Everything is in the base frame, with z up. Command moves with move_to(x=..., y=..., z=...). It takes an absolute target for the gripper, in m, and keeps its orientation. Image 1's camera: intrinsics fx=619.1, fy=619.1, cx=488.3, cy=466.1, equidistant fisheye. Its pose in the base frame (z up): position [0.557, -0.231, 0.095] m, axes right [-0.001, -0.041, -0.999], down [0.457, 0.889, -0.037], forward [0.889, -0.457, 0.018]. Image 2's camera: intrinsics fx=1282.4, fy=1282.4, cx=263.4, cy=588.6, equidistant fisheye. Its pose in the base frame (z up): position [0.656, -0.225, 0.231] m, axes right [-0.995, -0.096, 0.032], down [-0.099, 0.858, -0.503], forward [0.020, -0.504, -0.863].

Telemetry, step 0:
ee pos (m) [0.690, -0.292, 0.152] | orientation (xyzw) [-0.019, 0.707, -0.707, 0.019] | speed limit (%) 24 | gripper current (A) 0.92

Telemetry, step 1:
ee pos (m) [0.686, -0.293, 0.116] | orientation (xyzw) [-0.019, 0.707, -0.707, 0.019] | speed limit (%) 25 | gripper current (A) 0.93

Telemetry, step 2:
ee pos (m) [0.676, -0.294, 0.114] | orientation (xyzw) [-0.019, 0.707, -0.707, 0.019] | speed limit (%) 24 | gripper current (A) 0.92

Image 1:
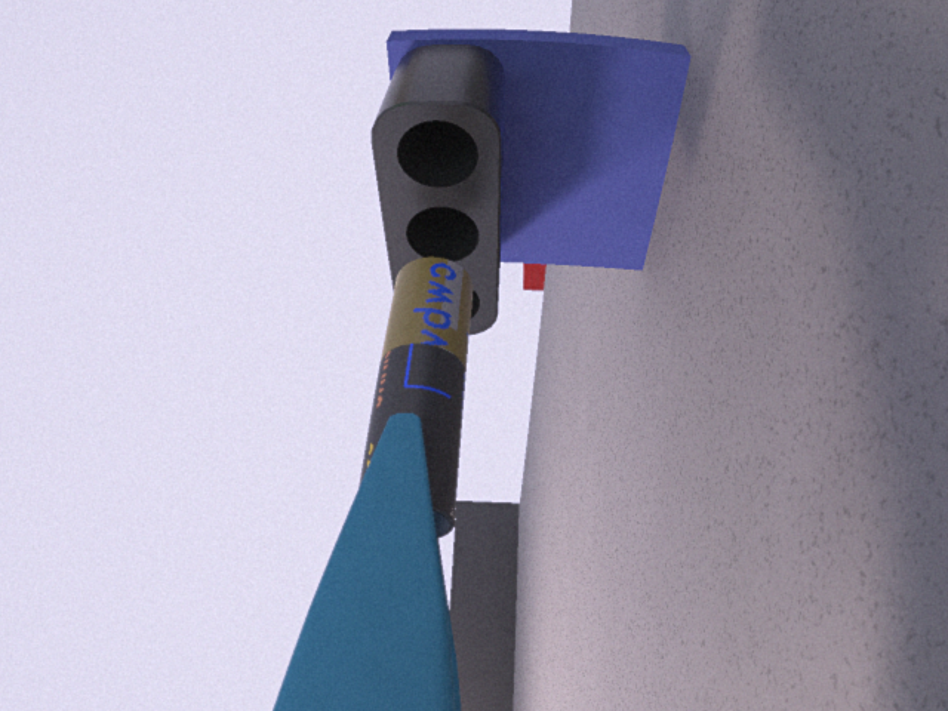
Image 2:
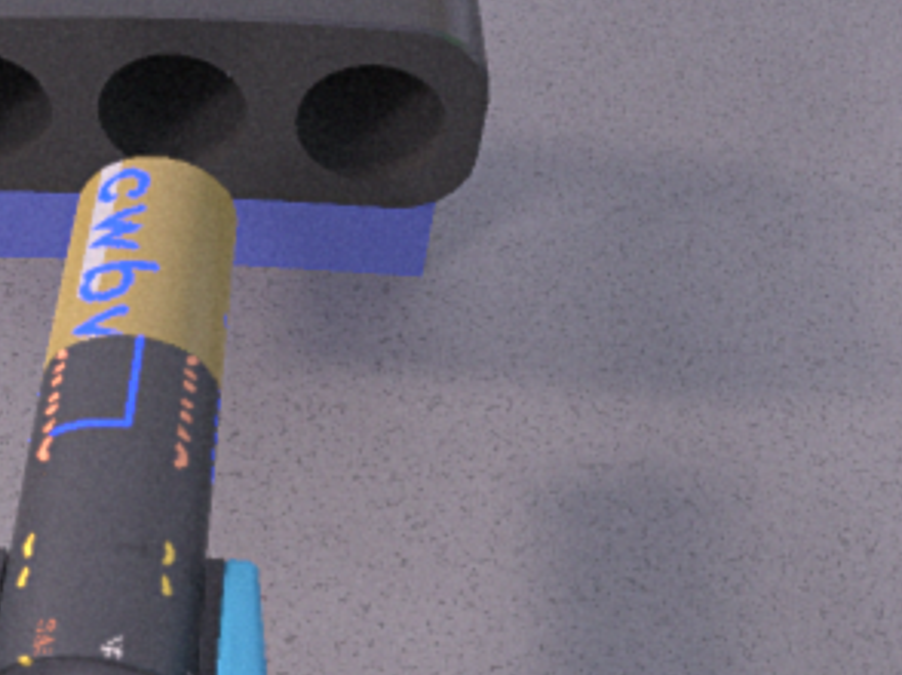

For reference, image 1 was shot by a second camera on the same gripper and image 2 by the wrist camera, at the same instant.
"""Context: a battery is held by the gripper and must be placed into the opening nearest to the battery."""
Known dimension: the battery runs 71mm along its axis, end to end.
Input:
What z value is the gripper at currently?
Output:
0.114 m
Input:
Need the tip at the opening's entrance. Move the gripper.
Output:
move_to(x=0.677, y=-0.316, z=0.114)
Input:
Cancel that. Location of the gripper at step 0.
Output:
[0.690, -0.292, 0.152]
